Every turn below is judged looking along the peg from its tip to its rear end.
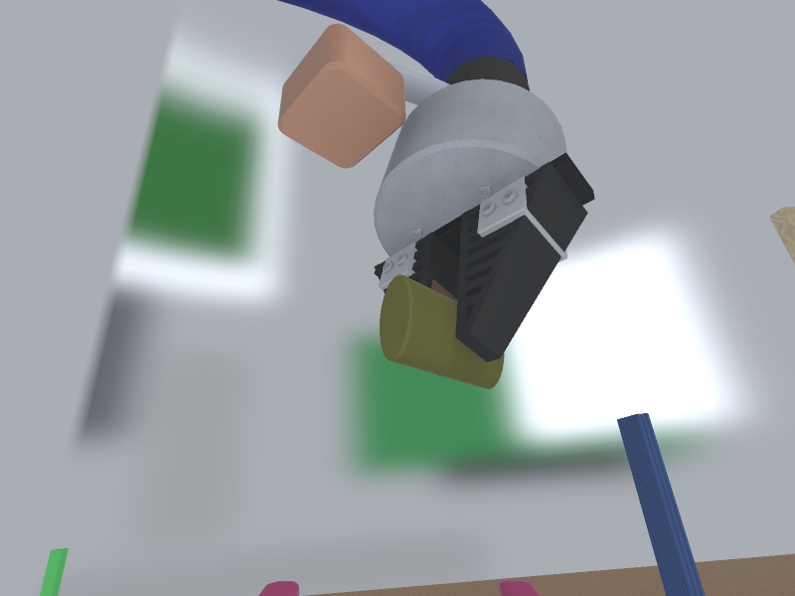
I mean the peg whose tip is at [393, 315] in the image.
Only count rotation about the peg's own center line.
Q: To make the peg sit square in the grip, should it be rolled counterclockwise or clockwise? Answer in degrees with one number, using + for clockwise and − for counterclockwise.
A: -7
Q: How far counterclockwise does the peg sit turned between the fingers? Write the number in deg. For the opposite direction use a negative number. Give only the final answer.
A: -7
